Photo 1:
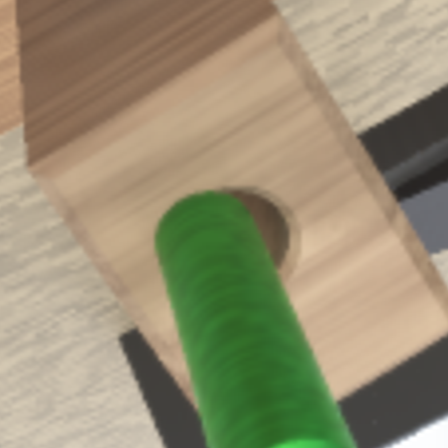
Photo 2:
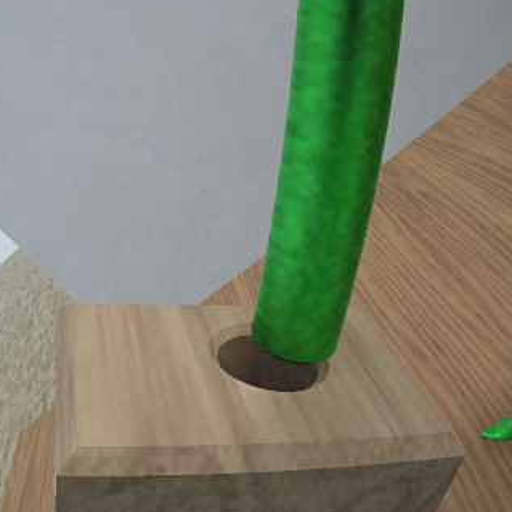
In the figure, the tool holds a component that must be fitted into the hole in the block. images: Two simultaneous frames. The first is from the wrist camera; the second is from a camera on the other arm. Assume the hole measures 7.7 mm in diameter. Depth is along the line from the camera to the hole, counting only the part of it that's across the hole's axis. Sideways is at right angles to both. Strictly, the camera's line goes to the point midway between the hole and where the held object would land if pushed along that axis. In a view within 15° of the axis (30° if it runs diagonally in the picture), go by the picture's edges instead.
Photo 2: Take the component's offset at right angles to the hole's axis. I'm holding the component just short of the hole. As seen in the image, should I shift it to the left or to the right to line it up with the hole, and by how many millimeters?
To the left, 1.4 mm

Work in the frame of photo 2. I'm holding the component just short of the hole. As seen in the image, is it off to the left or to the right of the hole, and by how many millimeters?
To the right, 1.4 mm

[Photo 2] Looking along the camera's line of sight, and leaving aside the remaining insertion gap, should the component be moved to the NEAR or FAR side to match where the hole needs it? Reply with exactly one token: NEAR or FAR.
NEAR

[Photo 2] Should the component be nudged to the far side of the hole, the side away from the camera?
No
